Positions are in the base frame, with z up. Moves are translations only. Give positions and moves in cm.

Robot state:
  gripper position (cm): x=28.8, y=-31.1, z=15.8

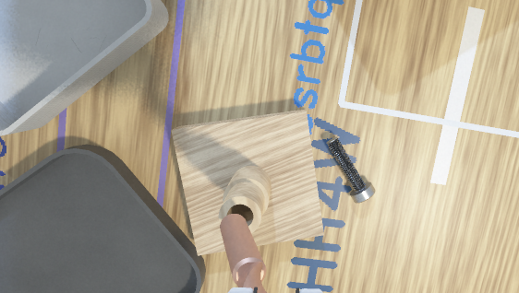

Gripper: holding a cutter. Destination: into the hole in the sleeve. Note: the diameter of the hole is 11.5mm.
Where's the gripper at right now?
x=28.8, y=-31.1, z=15.8
